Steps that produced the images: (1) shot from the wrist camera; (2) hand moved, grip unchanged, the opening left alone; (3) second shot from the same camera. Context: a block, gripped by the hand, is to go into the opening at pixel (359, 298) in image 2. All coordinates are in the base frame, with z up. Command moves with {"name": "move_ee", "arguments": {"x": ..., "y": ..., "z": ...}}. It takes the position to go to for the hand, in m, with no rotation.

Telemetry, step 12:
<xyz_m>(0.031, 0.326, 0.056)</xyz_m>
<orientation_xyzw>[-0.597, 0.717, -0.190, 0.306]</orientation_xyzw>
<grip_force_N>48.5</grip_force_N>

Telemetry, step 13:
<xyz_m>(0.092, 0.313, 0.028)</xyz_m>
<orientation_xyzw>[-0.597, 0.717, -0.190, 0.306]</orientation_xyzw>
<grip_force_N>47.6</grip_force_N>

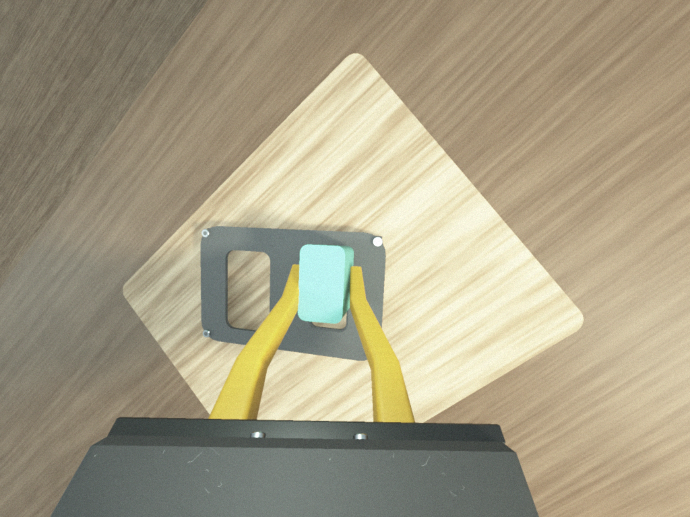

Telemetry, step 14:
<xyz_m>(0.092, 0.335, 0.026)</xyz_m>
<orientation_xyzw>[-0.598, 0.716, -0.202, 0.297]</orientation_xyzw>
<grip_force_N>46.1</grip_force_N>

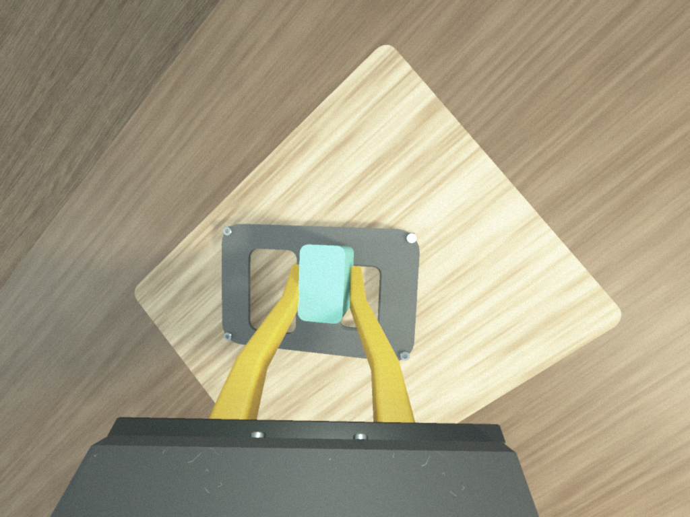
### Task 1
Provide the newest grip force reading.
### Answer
46.1 N
